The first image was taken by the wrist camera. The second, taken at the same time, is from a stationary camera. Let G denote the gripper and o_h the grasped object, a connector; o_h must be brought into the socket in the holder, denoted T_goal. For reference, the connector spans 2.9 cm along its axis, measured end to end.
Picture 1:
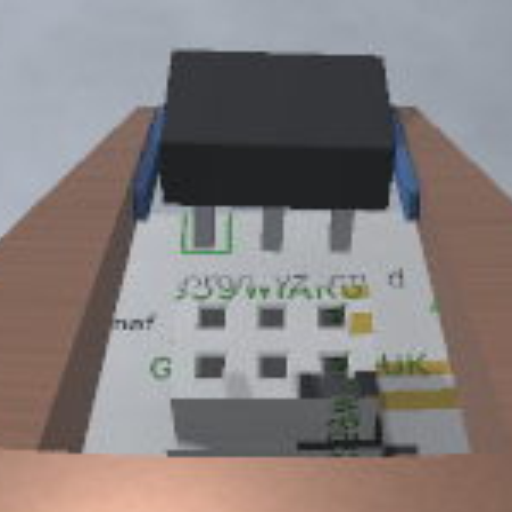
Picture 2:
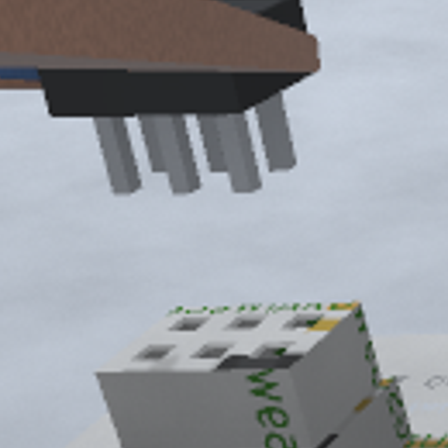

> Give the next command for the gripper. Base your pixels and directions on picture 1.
Tilt the connector's back end 2° left and 2° towards the camera, pivoting on its leading end. Shift the connector 7.3 mm towards the camera. Then push it straight in.
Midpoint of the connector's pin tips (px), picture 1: (271, 220)
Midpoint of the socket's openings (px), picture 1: (273, 340)
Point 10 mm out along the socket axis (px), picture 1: (273, 309)
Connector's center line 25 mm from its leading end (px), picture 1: (277, 112)
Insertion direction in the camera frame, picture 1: [0.00, 0.78, 0.62]
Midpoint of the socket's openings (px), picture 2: (229, 336)
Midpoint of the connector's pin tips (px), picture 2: (205, 179)
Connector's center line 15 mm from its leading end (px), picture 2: (185, 94)
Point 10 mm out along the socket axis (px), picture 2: (213, 284)
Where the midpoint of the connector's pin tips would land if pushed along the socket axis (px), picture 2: (248, 319)
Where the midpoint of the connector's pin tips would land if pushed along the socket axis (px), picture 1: (272, 311)
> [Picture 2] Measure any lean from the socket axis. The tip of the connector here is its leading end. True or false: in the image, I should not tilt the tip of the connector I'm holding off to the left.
True
